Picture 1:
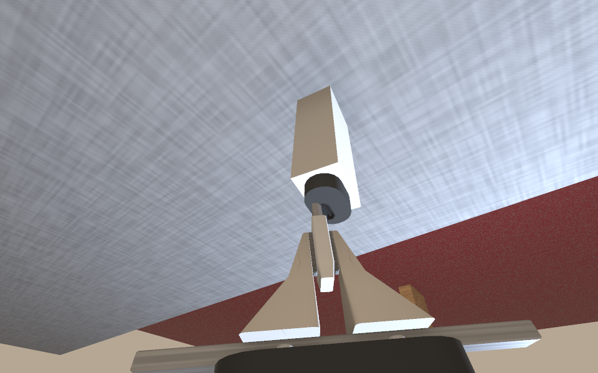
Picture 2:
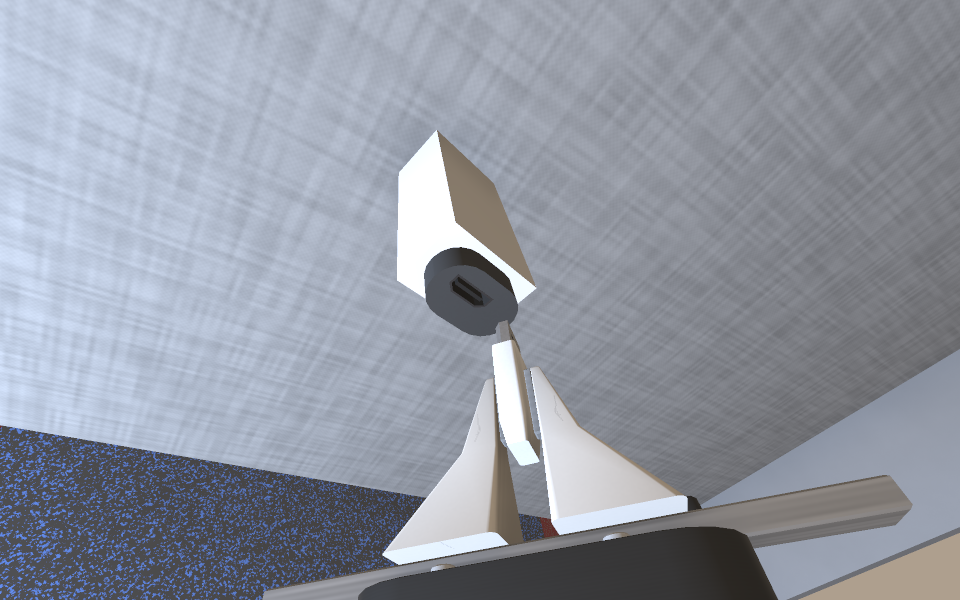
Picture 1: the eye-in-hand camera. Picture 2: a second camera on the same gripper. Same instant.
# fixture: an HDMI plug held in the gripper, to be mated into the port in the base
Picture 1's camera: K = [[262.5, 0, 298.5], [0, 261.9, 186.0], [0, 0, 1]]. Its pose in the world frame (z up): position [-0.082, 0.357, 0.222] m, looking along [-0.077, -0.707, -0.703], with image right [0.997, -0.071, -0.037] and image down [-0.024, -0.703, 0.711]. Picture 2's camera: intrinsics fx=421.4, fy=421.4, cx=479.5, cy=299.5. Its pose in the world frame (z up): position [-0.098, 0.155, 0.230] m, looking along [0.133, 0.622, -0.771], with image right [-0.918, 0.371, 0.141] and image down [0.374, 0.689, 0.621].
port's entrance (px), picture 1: (327, 211)
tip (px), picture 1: (316, 211)
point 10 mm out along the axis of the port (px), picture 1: (327, 225)
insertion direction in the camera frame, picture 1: [0.04, -0.71, 0.70]
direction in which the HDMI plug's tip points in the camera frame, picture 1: [-0.06, -0.68, 0.73]
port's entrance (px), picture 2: (469, 293)
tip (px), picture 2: (506, 335)
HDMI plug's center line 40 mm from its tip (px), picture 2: (523, 453)
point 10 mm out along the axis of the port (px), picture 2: (473, 313)
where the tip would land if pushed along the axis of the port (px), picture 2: (500, 313)
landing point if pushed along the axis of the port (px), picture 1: (316, 196)
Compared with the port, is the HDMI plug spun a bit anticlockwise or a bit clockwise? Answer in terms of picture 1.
clockwise
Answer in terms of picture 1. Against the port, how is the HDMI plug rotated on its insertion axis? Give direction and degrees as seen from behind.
Clockwise 24.7°
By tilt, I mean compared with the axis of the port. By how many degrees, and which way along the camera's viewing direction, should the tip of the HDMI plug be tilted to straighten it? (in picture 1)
2.0° toward the camera
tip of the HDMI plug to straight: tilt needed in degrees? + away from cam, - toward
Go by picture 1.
-2.0°
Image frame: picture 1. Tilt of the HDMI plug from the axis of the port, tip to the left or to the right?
left
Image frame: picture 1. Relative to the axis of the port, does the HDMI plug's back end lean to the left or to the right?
right
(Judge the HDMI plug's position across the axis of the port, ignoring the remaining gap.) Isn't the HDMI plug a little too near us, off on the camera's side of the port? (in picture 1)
Yes
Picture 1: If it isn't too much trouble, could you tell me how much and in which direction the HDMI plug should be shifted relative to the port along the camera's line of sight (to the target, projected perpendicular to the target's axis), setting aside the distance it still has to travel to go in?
13.2 mm away from the camera
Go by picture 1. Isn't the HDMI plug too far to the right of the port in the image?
No
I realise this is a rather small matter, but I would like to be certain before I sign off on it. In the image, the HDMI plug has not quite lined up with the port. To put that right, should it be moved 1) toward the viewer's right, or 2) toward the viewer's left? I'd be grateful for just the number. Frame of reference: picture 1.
1
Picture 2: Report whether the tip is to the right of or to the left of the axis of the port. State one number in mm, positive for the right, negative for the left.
8.5
